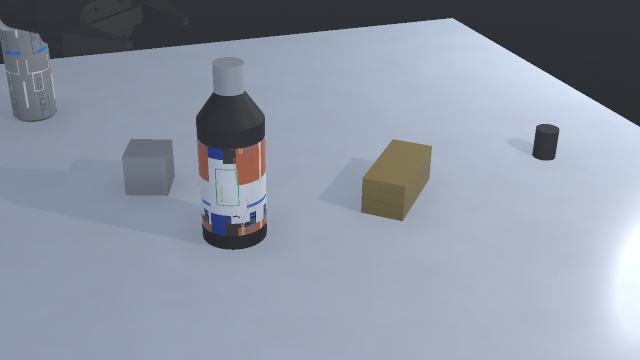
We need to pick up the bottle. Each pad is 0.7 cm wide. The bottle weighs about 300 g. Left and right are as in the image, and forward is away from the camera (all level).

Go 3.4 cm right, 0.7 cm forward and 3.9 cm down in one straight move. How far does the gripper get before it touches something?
All the way
